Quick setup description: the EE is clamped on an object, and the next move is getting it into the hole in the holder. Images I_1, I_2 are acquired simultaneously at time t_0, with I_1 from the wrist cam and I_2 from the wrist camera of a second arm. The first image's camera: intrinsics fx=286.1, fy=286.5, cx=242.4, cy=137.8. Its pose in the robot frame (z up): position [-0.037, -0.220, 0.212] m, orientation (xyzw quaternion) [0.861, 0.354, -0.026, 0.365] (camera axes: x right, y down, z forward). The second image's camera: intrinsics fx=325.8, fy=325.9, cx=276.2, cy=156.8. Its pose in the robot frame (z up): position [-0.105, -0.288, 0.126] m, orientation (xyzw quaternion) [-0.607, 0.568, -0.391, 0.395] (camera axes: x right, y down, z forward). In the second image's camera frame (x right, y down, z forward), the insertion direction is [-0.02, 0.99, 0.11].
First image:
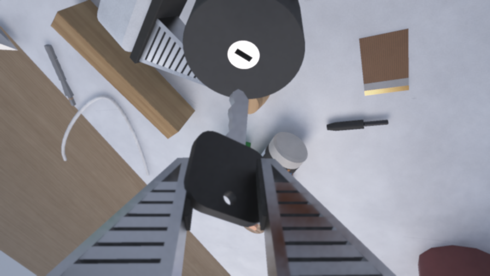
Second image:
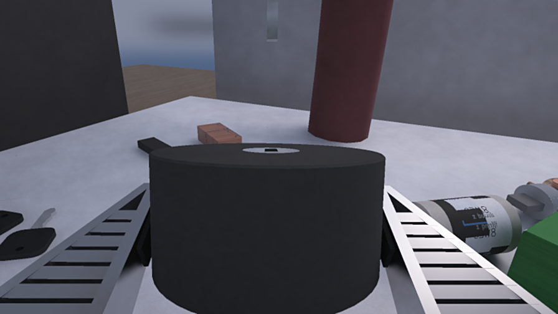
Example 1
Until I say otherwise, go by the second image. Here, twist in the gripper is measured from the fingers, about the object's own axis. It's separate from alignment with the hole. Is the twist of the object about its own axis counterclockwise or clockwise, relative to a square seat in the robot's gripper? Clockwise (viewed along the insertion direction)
clockwise
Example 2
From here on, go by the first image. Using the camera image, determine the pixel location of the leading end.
(239, 92)
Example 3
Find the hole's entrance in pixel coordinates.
(243, 55)
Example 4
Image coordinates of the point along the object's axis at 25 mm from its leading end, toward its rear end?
(233, 142)
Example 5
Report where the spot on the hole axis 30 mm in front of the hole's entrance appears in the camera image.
(237, 100)
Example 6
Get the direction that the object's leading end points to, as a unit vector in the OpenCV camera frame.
[0.06, -0.75, 0.66]
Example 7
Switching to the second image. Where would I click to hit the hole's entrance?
(271, 150)
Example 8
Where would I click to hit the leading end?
(272, 40)
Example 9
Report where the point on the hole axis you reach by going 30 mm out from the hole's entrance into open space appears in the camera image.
(272, 20)
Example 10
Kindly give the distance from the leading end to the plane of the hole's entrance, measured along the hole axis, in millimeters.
25.5
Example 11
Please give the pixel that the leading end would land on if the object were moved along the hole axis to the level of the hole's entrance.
(270, 150)
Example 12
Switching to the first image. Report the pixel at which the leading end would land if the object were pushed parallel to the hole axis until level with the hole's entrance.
(243, 54)
